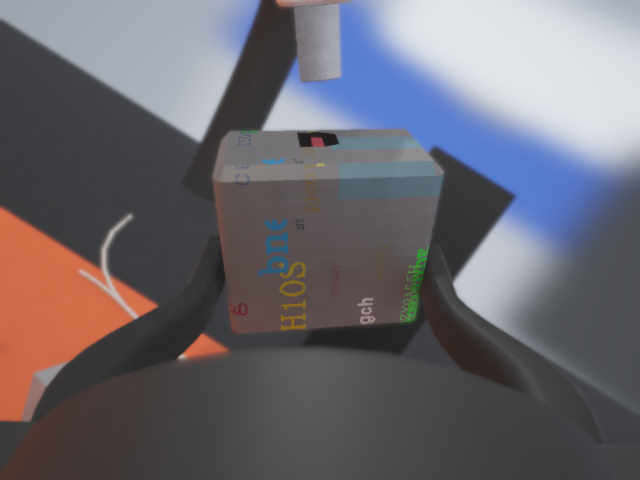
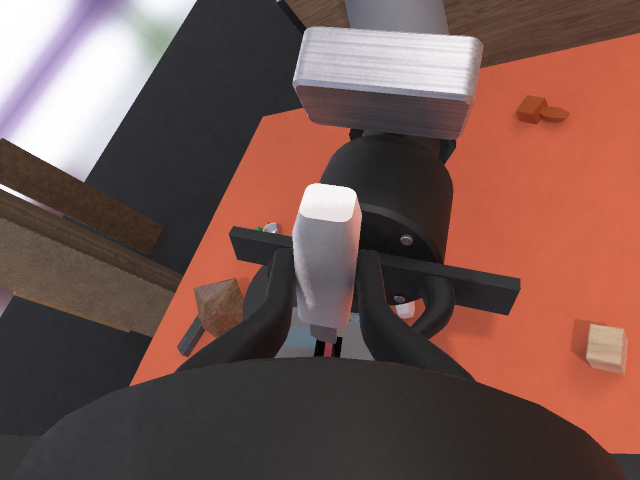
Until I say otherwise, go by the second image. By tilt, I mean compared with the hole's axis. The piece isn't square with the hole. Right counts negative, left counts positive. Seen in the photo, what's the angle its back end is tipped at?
-4°

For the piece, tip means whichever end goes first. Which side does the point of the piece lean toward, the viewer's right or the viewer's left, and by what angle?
The viewer's left, 4°

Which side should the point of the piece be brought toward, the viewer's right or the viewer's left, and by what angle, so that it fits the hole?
The viewer's right, 4°
